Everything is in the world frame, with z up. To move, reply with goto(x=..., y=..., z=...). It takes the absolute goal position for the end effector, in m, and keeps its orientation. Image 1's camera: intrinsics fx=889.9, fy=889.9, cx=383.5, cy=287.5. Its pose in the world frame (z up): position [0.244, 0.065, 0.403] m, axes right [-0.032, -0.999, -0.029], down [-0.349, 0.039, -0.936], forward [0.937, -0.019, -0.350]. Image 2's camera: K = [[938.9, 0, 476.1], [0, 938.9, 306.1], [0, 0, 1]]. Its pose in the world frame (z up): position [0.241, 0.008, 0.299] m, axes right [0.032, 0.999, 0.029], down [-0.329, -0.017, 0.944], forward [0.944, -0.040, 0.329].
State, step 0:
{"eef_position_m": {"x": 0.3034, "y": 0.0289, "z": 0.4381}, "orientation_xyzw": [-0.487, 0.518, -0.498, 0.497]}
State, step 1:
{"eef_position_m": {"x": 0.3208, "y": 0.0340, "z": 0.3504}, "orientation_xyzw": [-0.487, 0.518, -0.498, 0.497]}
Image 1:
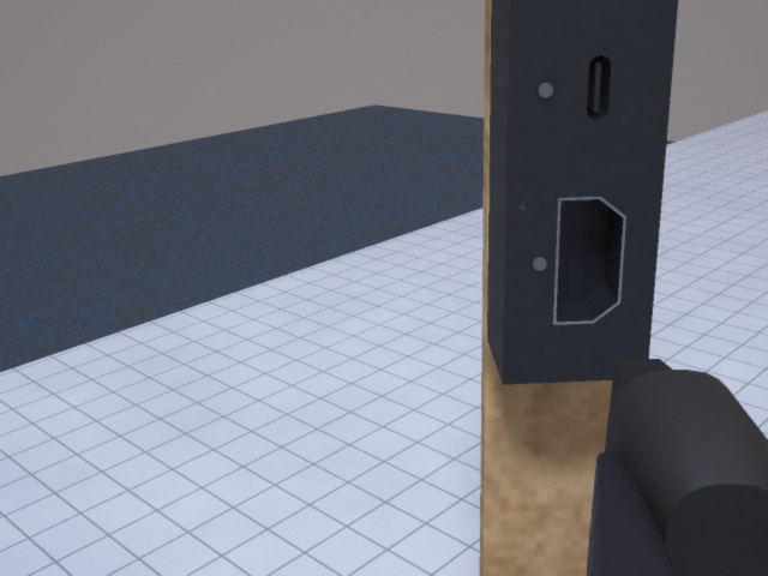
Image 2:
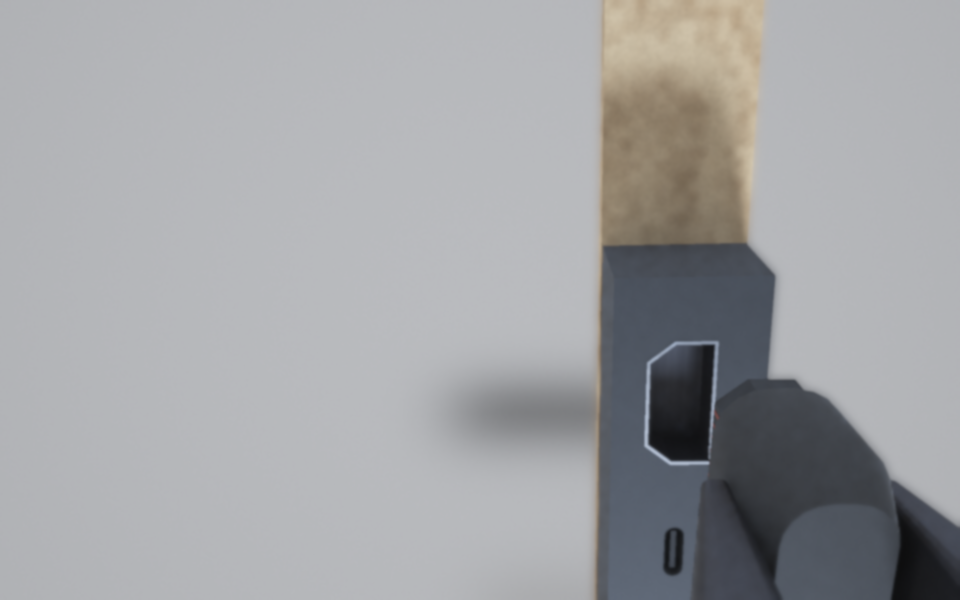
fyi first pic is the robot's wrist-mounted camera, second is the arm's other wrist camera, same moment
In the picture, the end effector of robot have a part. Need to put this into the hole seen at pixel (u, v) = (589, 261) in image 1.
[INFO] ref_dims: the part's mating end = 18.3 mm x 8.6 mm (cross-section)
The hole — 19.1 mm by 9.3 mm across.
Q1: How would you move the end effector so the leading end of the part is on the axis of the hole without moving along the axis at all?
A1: goto(x=0.3208, y=0.0326, z=0.3599)
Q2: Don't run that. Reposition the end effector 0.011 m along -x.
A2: goto(x=0.3098, y=0.0340, z=0.3504)
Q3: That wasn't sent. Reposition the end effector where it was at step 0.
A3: goto(x=0.3034, y=0.0289, z=0.4381)
